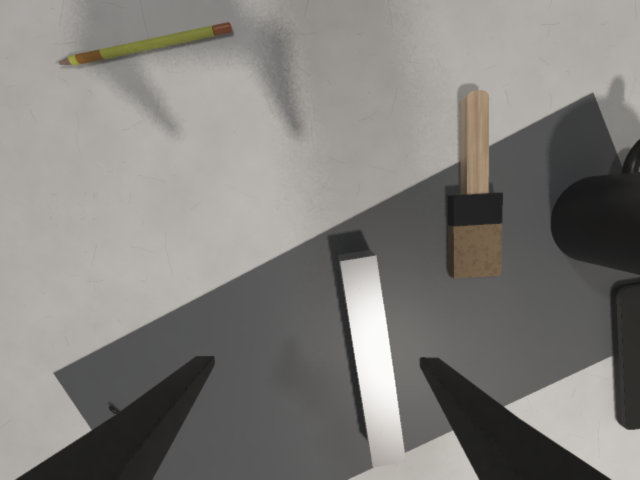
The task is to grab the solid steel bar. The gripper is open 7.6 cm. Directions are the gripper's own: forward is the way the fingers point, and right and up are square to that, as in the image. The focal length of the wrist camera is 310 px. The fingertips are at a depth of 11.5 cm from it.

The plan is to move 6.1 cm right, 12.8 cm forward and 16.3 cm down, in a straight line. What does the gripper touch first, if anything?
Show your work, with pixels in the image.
Path of the gripper's tip: (317, 360) to (388, 465)
Height above the table: 16.3 cm to 3.5 cm
Nothing is in the way.
Answer: Nothing

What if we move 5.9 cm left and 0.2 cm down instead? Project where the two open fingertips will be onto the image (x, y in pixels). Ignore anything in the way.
(56, 364) and (261, 365)

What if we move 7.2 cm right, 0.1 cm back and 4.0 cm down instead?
(404, 462) and (601, 463)

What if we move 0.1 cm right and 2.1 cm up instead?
(214, 305) and (424, 307)

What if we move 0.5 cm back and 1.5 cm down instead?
(211, 405) and (422, 406)

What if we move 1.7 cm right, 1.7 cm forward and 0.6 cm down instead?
(267, 353) and (444, 354)

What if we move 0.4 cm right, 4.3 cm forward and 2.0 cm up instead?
(250, 278) and (402, 279)
